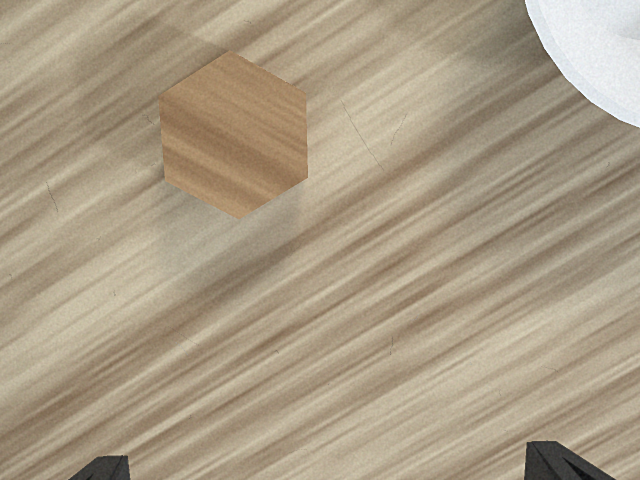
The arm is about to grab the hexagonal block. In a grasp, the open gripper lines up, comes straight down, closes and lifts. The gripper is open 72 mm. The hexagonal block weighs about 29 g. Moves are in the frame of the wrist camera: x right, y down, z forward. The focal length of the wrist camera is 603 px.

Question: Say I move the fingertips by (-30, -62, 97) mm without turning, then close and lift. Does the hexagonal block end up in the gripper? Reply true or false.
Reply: true

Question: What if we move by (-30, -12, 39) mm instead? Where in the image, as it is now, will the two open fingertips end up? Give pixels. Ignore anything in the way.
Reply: (58, 370) and (351, 361)

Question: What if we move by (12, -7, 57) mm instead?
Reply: (238, 372) and (496, 364)
